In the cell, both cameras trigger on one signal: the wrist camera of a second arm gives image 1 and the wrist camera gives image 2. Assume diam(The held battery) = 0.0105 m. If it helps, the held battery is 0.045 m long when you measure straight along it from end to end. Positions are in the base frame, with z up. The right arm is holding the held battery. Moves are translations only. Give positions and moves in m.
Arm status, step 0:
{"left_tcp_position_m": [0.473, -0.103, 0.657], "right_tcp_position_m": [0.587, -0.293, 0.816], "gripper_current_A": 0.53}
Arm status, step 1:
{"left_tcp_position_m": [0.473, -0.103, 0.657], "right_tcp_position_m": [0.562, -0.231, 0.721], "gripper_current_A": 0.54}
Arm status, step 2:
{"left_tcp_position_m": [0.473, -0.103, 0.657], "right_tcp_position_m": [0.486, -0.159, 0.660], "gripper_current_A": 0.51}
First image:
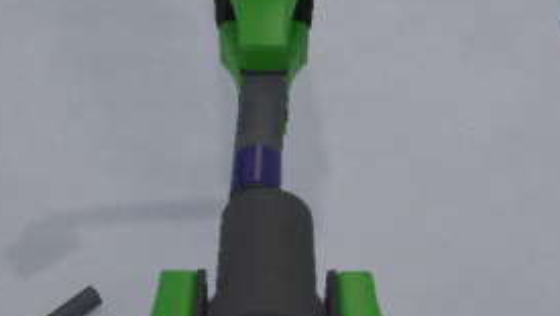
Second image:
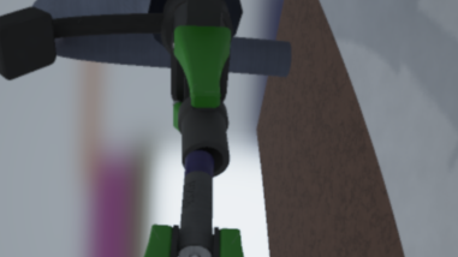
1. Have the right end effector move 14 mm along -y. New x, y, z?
[0.486, -0.173, 0.660]

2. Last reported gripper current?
0.51 A
